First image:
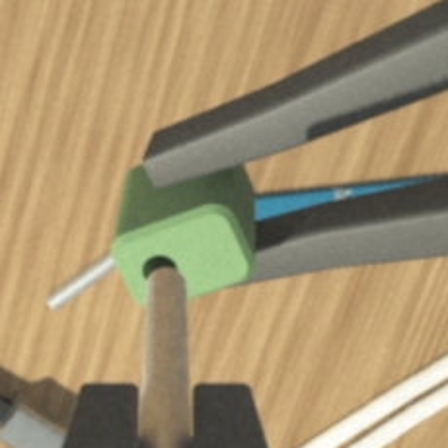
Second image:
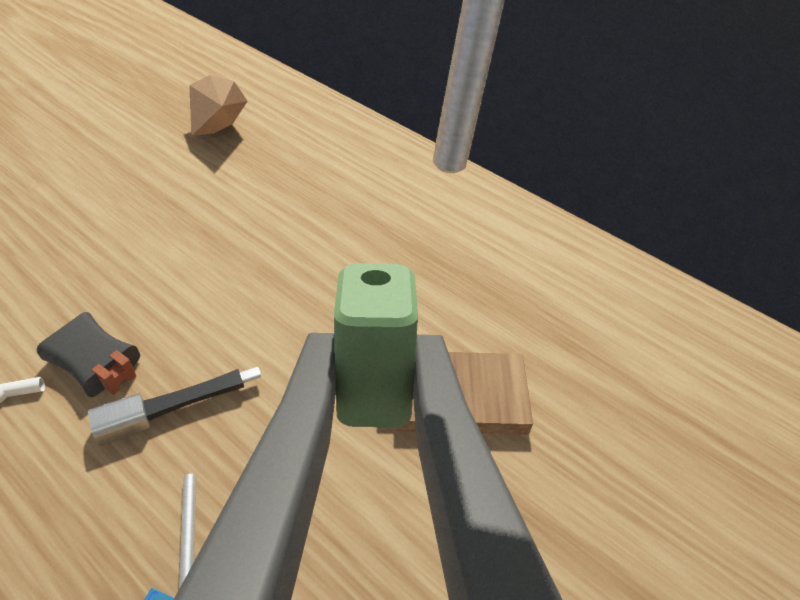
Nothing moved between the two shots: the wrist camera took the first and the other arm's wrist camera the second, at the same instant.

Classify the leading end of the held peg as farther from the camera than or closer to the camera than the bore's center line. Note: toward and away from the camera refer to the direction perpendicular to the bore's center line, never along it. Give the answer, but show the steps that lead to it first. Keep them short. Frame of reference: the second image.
The second image: tip at (448, 167), bore at (375, 277)
The first image: tip at (166, 283), bore at (160, 271)
Let g be the gap along the axis, d the offset away from the second image's camera, and s the offset to the right in the second image
s ≈ 11.7 mm
In the second image it looks 17.9 mm out along the axis: 0.86 g + 0.51 d - 0.03 s = 17.9
In the first image it looks 1.0 mm across the axis (right is positive): -0.89 d - 0.45 s = 1.0
Solving: g = 25.4 mm, d = -7.0 mm
Answer: closer
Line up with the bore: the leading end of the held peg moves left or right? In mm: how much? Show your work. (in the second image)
Tip at (448, 167), bore at (375, 277)
Gap along the axis ≈ 25.5 mm
Pushed straight in, it lands at (437, 300)
Its miss has a component of 62.4 px right
Scale that way ≈ 5.32 px/mm
Offset = 62.4 / 5.32 = 11.7 mm
Answer: 11.7 mm left
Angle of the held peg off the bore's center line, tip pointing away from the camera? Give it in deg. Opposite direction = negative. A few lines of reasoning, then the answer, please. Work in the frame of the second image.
Tip at (448, 167)
20 mm back along its center line: (475, 39)
If it were straight, that would be at (459, 33)
The difference has a component of 2.8 px closer to the camera
At about 1.38 px/mm, that's 2.8 / 1.38 = 2.0 mm
Its back end leans asin(2.0 / 20) = 6° that way, so its tip points farther from the camera
Answer: 6
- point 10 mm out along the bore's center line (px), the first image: (156, 304)
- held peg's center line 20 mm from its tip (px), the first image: (165, 350)
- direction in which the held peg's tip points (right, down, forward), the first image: [-0.05, -0.45, 0.89]
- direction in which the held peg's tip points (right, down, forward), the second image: [-0.14, 0.77, 0.63]
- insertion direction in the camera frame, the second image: [-0.04, 0.84, 0.54]
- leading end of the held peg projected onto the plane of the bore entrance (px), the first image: (176, 196)
